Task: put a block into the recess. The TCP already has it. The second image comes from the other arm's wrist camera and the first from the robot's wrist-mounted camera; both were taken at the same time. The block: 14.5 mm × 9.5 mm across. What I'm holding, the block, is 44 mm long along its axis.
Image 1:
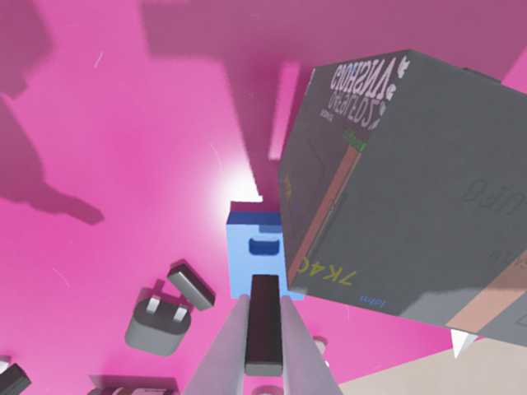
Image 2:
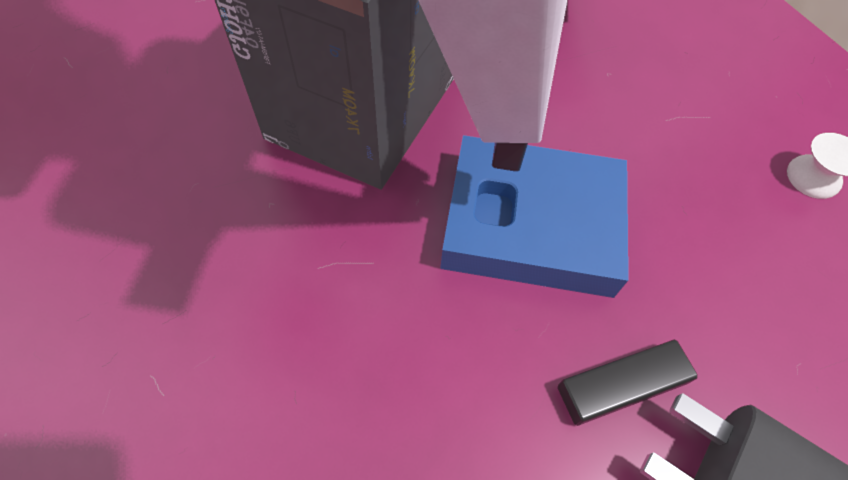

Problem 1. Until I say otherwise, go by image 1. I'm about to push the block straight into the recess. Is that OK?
Yes. It's lined up and straight, so slide it straight in.
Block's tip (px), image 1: [265, 279]
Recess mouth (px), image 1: [264, 246]
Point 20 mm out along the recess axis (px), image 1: [263, 269]
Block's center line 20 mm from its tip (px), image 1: [264, 313]
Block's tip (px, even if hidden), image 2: [507, 153]
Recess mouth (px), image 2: [496, 201]
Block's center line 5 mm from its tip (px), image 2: [509, 144]
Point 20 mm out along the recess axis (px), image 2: [504, 170]
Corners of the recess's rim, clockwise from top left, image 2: [479, 178], [517, 183], [512, 227], [473, 220]
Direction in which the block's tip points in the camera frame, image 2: [-0.03, 0.49, 0.87]
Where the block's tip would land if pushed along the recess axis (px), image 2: [495, 199]
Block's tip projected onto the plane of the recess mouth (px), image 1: [265, 246]
